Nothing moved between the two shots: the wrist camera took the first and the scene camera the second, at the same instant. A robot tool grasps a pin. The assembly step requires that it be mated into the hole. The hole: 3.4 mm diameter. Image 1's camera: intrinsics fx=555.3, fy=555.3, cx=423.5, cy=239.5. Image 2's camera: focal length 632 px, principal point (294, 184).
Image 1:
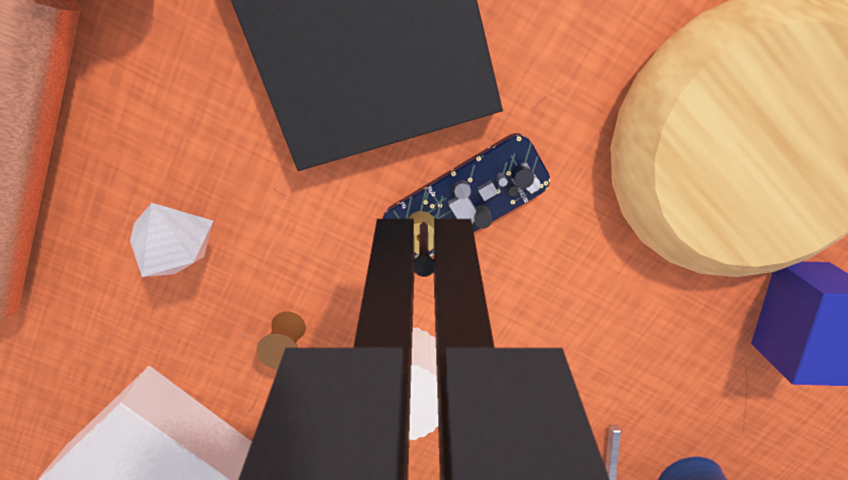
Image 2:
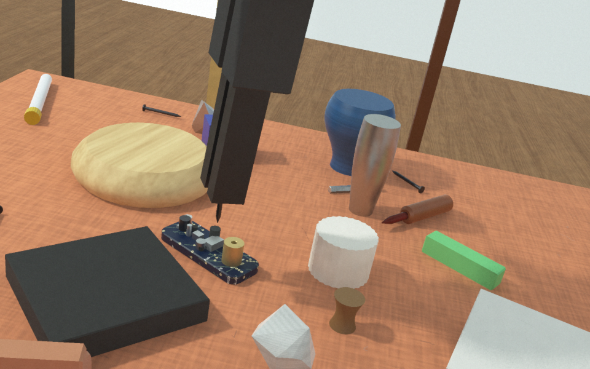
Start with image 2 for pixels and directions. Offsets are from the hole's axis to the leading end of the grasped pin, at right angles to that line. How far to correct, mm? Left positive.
-10.9 mm
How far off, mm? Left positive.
10.9 mm
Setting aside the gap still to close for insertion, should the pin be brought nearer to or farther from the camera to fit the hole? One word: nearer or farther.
farther
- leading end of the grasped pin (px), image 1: (423, 222)
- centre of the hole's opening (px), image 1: (421, 238)
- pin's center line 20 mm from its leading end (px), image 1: (423, 245)
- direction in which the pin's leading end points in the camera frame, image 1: [0.00, -0.38, 0.93]
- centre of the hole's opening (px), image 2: (234, 242)
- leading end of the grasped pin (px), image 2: (217, 222)
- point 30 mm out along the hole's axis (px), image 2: (240, 196)
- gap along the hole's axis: 13.2 mm
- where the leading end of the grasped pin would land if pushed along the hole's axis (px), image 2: (214, 242)
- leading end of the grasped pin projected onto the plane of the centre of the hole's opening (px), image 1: (423, 209)
